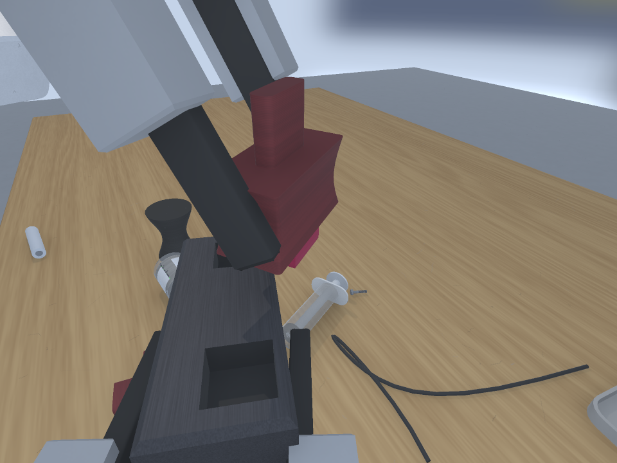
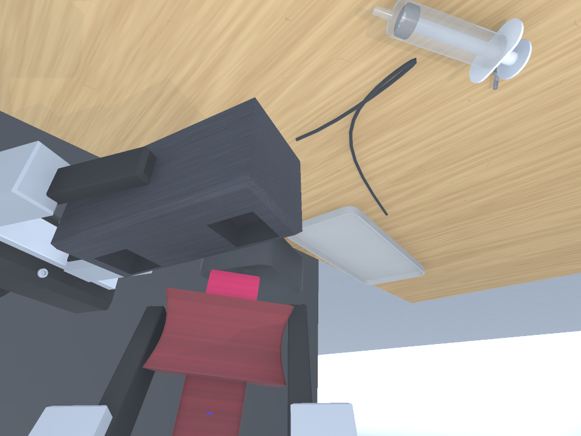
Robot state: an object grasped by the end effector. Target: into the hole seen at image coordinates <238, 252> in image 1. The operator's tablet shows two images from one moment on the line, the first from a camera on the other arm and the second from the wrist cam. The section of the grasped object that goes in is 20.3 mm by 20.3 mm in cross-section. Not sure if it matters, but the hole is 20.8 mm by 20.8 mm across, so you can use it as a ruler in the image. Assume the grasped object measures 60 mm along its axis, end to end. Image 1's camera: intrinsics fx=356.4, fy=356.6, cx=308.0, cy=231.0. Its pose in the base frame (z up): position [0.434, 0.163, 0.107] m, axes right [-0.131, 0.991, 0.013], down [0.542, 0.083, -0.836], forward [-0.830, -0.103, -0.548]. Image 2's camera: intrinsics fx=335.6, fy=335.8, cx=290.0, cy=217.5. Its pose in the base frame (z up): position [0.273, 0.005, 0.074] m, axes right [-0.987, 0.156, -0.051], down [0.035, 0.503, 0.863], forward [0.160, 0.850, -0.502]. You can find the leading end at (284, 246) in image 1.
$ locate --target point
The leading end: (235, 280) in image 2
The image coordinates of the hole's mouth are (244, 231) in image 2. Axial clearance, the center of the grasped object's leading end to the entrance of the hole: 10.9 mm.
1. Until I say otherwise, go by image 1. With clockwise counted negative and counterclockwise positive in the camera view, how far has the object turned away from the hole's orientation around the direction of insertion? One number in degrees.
-36°
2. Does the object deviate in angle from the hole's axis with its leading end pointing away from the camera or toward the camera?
Away
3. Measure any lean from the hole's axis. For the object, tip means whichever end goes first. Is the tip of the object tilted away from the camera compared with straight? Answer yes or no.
yes
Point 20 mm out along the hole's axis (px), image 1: (233, 211)
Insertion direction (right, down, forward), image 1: [0.00, 0.87, 0.49]
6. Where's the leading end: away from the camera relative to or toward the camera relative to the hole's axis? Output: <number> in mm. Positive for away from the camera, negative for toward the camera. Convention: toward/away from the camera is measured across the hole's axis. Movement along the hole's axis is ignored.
-15.7
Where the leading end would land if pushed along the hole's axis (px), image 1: (285, 269)
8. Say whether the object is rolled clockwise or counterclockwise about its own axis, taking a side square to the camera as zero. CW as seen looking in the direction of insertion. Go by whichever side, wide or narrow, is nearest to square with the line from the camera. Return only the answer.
Clockwise
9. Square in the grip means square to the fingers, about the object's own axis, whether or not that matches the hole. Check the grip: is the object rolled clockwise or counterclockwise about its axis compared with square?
Clockwise
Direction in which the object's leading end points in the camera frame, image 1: [-0.01, 0.81, 0.59]
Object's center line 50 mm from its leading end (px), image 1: (279, 120)
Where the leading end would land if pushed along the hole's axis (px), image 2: (237, 257)
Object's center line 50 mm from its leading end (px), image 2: (210, 411)
